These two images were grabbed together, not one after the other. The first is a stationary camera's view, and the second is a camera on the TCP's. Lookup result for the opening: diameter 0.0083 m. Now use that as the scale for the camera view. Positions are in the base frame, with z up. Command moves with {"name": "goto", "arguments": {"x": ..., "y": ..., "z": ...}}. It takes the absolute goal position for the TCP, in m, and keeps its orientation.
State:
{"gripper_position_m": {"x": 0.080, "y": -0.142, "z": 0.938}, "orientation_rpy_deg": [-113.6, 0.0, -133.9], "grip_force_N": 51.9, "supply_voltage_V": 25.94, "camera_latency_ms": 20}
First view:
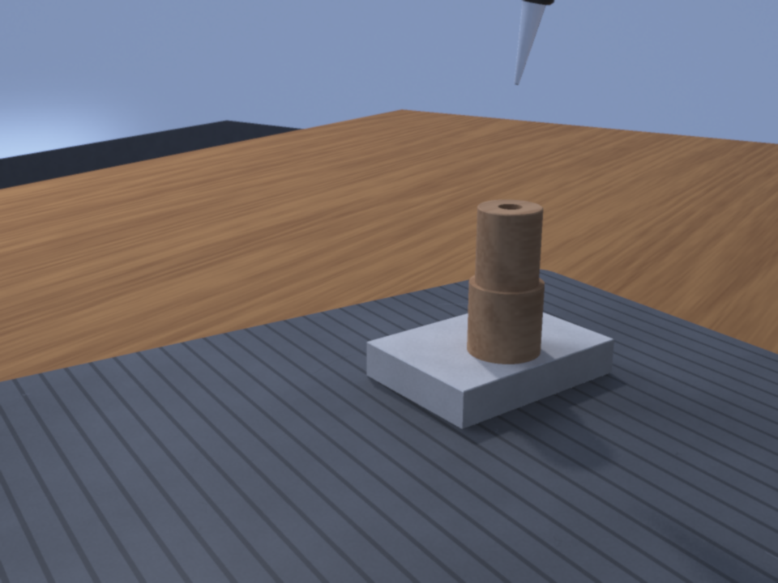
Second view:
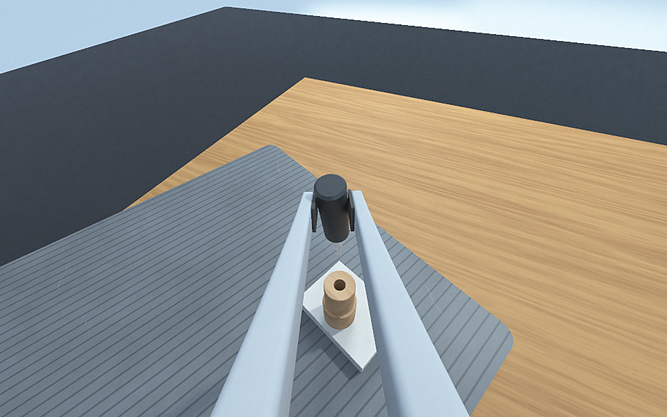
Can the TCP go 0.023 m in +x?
{"name": "goto", "arguments": {"x": 0.103, "y": -0.142, "z": 0.938}}
